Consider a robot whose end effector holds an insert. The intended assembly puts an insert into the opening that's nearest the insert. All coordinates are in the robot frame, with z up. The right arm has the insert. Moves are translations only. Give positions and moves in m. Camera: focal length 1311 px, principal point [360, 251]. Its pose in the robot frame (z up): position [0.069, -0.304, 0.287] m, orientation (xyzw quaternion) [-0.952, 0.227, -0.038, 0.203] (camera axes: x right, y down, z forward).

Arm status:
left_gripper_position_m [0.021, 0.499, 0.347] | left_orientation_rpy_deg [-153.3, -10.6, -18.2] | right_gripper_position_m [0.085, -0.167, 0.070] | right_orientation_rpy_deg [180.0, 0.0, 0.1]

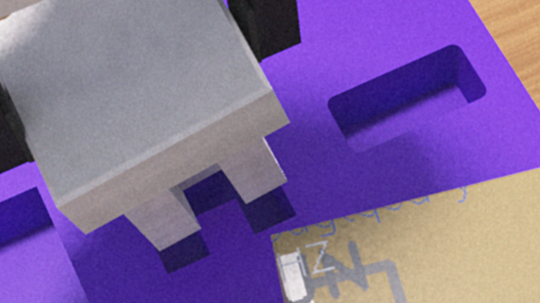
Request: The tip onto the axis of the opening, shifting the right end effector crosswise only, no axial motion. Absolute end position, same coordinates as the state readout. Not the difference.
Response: [0.085, -0.168, 0.070]
